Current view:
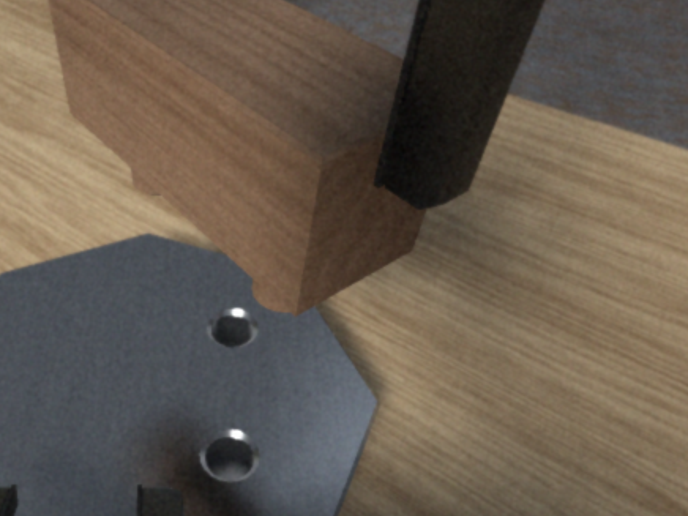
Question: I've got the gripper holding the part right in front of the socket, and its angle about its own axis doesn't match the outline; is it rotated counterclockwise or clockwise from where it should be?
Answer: It's rotated 38° counterclockwise from where it should be.
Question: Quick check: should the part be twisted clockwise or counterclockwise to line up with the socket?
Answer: clockwise
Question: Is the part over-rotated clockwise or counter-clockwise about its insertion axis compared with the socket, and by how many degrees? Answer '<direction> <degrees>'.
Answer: counter-clockwise 38
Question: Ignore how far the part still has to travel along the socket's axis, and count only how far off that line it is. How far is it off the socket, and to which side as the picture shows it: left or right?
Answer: 3 mm to the left
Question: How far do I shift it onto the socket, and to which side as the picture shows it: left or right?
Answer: 3 mm to the right
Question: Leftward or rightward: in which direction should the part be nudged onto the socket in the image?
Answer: Rightward
